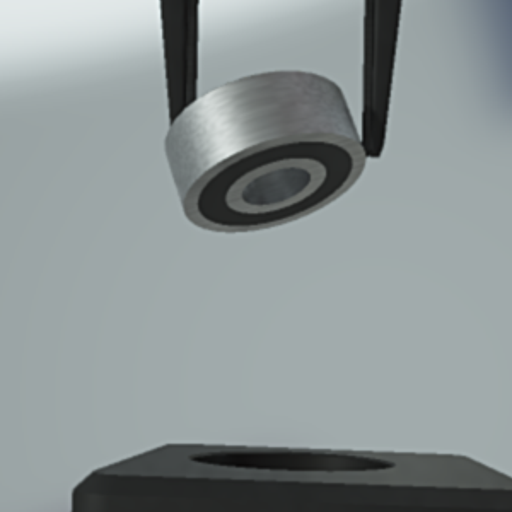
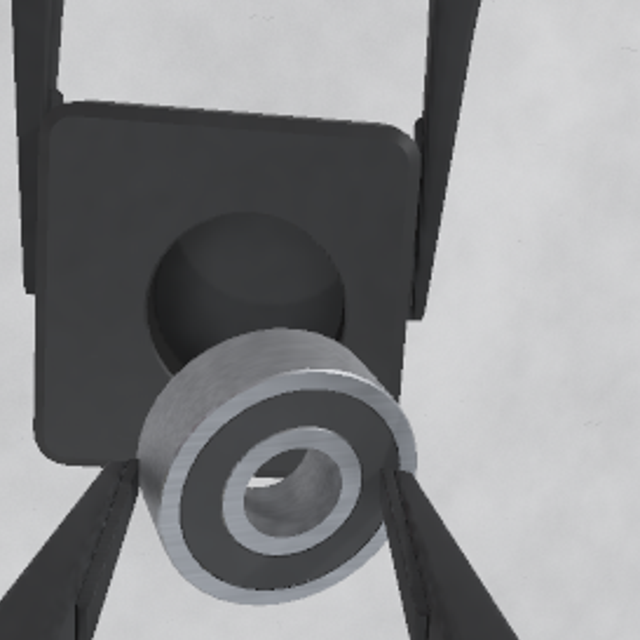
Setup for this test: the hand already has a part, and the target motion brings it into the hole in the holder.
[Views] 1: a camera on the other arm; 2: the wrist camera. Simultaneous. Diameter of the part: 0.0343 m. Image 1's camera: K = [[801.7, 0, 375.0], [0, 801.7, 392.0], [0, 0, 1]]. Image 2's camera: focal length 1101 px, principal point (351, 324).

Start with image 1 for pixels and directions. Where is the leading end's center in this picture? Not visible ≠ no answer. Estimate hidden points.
(276, 187)
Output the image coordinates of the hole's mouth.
(293, 460)
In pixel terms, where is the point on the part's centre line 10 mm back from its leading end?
(259, 138)
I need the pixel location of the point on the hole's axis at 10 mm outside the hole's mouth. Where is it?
(295, 402)
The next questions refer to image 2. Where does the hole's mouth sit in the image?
(246, 313)
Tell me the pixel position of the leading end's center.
(264, 445)
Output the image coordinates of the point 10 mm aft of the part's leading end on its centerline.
(288, 485)
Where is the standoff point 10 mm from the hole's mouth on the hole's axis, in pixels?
(243, 326)
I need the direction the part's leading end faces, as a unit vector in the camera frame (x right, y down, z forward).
[-0.37, -0.41, 0.83]
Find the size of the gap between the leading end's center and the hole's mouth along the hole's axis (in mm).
49
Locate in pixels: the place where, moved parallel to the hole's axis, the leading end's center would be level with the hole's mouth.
(274, 356)
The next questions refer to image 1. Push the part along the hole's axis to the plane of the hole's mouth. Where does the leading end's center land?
(264, 455)
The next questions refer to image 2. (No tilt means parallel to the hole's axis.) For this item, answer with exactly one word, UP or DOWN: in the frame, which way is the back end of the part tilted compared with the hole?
DOWN
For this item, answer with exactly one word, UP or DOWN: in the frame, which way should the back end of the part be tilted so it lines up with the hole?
UP
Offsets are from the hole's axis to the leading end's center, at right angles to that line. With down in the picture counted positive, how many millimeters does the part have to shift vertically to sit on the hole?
-8 mm
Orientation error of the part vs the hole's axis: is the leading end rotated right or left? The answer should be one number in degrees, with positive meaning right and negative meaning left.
-20
